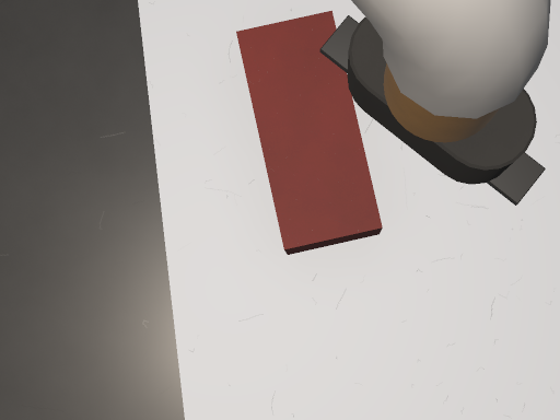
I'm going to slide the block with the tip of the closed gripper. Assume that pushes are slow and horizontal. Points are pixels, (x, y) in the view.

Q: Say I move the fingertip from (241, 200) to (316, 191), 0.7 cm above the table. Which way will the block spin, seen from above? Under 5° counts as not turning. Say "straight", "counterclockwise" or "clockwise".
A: counterclockwise
